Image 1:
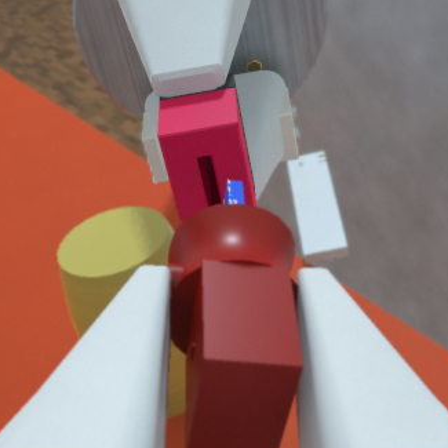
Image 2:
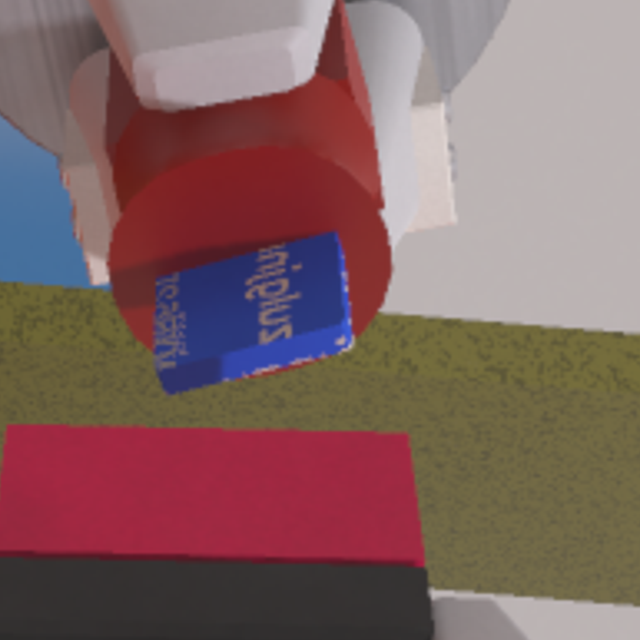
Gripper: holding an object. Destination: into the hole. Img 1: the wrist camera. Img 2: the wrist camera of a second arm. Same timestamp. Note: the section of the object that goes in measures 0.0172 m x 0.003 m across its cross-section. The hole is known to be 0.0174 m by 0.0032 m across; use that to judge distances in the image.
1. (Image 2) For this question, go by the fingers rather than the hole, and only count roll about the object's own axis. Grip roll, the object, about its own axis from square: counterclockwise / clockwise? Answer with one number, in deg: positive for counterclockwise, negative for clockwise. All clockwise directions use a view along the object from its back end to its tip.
-7.2

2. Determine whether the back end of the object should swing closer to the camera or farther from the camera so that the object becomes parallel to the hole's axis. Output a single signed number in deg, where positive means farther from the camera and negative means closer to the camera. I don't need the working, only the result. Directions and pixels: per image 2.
0.0

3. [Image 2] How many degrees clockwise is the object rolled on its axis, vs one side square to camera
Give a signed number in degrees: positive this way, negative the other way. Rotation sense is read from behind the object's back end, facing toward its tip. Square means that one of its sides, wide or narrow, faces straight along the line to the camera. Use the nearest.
14.1

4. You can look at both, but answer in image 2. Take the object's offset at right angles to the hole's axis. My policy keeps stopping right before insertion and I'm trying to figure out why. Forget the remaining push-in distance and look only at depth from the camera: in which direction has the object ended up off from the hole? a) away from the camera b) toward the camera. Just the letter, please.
b

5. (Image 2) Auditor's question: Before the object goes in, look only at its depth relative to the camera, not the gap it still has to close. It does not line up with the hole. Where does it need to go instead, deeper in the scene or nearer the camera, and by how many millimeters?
Deeper in the scene, 3.9 mm

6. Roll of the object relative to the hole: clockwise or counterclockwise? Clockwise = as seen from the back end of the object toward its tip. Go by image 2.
clockwise
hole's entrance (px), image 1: (211, 190)
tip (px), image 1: (228, 213)
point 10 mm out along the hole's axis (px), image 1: (212, 216)
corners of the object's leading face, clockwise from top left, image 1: (227, 180), (241, 181), (229, 244), (216, 243)
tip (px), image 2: (253, 360)
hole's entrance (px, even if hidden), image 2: (203, 511)
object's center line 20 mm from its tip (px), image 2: (248, 238)
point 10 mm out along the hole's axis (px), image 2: (203, 437)
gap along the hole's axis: 15.8 mm
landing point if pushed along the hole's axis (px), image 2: (257, 472)
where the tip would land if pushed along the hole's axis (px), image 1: (226, 171)

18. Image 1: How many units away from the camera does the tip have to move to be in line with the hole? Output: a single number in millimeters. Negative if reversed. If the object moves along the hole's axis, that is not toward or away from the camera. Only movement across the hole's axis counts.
4.7

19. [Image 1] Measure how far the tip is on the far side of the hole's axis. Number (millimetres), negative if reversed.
-4.7
